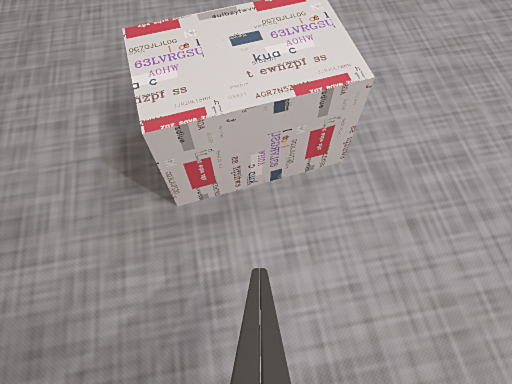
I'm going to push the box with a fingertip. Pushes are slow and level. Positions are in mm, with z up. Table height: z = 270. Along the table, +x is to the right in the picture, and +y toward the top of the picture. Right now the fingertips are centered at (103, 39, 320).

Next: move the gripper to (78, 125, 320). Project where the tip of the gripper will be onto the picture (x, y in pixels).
(204, 88)

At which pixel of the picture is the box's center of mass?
(245, 102)

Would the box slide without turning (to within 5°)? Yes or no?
No

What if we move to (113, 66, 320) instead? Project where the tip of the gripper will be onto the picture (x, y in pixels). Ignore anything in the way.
(285, 202)

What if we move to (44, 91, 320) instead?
(117, 150)

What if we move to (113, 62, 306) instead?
(284, 227)

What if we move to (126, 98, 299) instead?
(308, 161)

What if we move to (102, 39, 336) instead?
(255, 260)

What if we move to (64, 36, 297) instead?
(162, 296)
